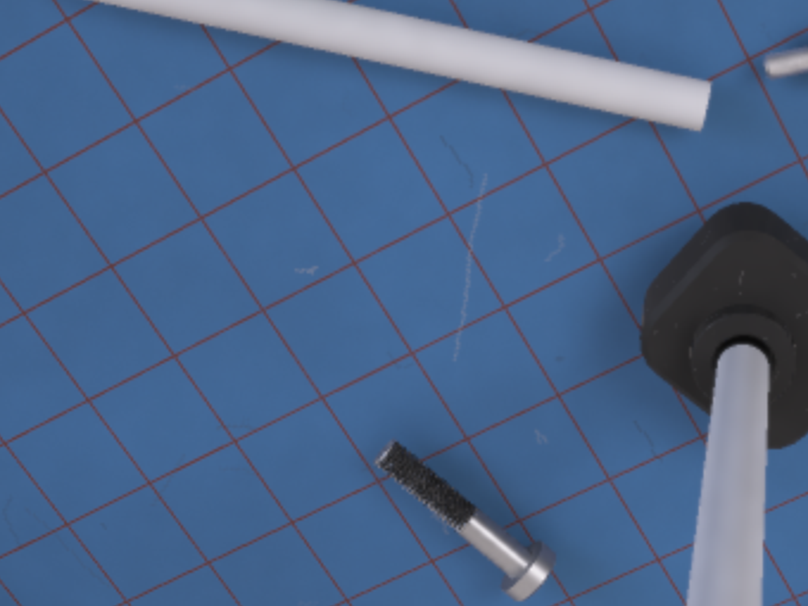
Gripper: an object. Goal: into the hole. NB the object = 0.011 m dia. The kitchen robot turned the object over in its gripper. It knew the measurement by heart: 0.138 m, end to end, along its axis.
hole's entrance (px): (743, 363)
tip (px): (743, 368)
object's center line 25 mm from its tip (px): (738, 420)
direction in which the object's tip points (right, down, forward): [0.09, -0.32, 0.94]
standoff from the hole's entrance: 2 mm
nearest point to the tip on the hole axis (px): (743, 366)
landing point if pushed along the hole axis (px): (742, 364)
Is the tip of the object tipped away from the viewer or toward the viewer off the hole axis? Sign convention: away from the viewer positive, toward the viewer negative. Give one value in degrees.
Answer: +1
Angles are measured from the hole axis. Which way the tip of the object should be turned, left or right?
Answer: It should be turned to the left.
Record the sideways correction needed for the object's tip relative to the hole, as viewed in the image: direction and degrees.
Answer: Left, 4°
